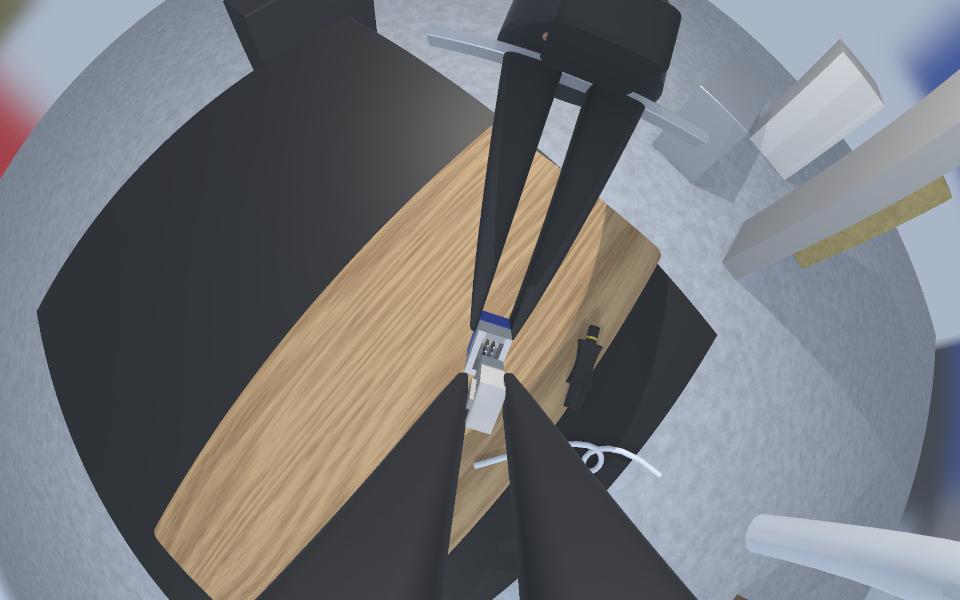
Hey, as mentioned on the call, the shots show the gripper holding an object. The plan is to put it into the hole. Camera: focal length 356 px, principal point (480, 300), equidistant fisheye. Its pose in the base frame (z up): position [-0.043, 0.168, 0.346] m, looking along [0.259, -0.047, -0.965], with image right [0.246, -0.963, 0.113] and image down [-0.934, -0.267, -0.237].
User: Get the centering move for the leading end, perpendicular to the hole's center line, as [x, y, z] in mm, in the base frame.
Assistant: [0.2, -0.2, 0.1]

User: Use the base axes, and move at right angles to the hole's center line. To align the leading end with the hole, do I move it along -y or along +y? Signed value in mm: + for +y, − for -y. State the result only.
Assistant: -0.2

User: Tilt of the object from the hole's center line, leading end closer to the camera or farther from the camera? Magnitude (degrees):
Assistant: farther, 7°

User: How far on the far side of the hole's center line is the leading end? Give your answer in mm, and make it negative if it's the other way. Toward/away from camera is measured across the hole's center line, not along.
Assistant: 0.1

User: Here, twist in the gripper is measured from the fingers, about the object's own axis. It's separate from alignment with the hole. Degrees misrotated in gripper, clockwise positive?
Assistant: +18°

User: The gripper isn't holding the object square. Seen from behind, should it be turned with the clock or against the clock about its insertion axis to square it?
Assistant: It should be turned against the clock.

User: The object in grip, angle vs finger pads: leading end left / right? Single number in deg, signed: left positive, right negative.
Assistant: -1

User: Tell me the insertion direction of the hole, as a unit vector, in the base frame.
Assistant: [0.51, 0.00, -0.86]

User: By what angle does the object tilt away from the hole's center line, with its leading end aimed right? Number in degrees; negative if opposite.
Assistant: 0

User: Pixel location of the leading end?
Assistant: (486, 374)

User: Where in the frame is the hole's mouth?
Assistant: (487, 356)

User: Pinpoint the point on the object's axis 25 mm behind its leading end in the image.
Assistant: (485, 406)

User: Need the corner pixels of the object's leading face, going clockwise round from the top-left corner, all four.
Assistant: (482, 354), (503, 361), (490, 394), (470, 387)

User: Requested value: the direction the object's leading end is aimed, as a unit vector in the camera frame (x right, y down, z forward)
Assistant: [0.03, -0.15, 0.99]

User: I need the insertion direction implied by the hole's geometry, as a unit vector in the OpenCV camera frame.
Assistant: [0.03, -0.27, 0.96]

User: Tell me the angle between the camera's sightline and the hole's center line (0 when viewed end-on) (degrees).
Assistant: 25°

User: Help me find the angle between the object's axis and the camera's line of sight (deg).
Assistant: 21°

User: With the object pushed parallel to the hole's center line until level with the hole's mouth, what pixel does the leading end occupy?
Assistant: (487, 357)
